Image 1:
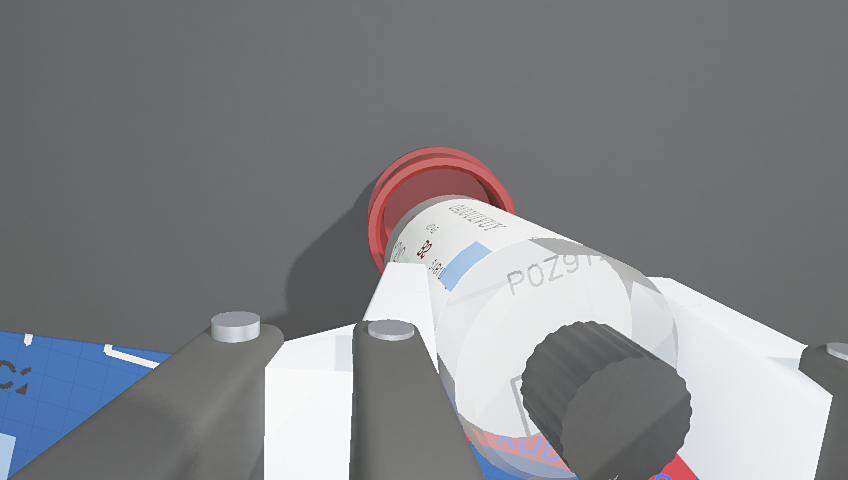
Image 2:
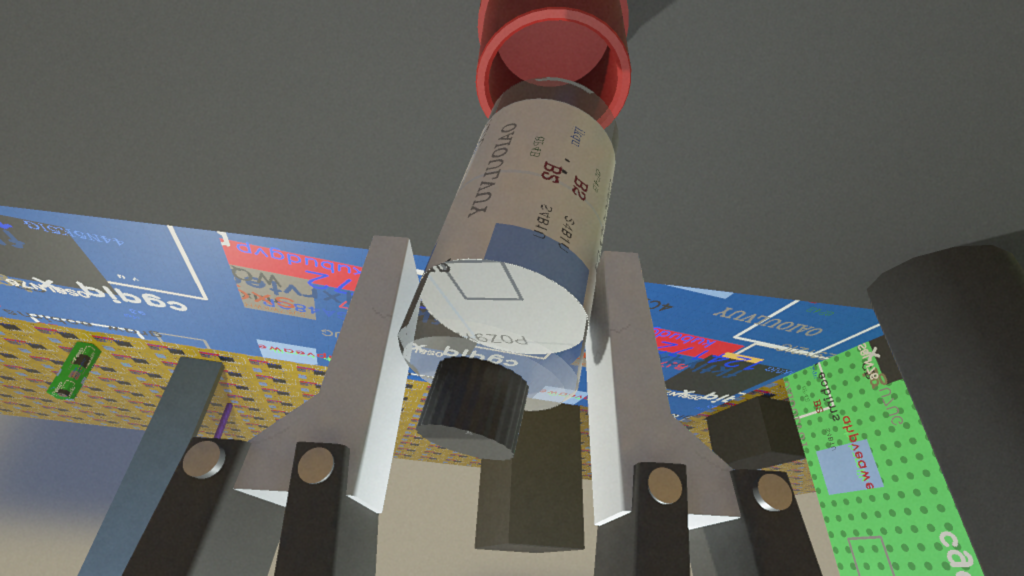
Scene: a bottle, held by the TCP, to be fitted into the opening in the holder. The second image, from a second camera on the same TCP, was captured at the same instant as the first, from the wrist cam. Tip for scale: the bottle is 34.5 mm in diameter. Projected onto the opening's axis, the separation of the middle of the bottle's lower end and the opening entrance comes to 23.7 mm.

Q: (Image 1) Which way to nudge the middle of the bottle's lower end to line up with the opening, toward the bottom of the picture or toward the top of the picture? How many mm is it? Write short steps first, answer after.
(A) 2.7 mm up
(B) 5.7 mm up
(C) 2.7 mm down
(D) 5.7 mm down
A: Leading end at [448, 259], opening at [442, 232]
Gap along the axis ≈ 23.7 mm
Pushed straight in, it lands at [442, 241]
Its miss has a component of 8.7 px toward the bottom of the picture
Scale that way ≈ 3.23 px/mm
Offset = 8.7 / 3.23 = 2.7 mm
Final answer: A
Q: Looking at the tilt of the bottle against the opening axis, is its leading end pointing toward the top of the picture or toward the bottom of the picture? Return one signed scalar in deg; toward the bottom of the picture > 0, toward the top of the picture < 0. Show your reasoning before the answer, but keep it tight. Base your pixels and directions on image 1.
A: Leading end at [448, 259]
50 mm back along its center line: [521, 327]
If it were straight, that would be at [469, 324]
The difference has a component of 4.3 px toward the bottom of the picture
At about 5.5 px/mm, that's 4.3 / 5.5 = 0.8 mm
Its rear end leans asin(0.8 / 50) = 1° that way, so its leading end points toward the top of the picture
Final answer: -1
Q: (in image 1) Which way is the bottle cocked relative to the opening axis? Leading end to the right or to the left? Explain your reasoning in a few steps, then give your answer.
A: Leading end at [448, 259]
50 mm back along its center line: [521, 327]
If it were straight, that would be at [469, 324]
The difference has a component of 53.6 px to the right
At about 5.75 px/mm, that's 53.6 / 5.75 = 9.3 mm
Its rear end leans asin(9.3 / 50) = 11° that way, so its leading end points to the left
Final answer: Left
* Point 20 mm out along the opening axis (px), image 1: [447, 246]
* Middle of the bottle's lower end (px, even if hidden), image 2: [553, 133]
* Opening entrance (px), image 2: [552, 88]
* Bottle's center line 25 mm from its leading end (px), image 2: [534, 201]
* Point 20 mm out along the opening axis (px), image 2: [552, 132]
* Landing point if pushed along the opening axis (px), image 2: [553, 80]
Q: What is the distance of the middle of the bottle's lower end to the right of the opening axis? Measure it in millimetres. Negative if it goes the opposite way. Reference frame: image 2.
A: +0.2
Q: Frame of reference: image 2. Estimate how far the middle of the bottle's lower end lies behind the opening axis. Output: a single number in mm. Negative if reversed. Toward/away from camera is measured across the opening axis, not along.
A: -2.7
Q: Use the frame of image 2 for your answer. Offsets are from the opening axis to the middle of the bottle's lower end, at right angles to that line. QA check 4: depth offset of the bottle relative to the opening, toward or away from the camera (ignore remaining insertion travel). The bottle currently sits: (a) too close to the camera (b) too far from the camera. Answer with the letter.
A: a
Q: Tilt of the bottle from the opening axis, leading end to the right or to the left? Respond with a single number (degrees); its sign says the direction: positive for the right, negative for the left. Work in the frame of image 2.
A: +11
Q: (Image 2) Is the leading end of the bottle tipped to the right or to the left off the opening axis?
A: Right
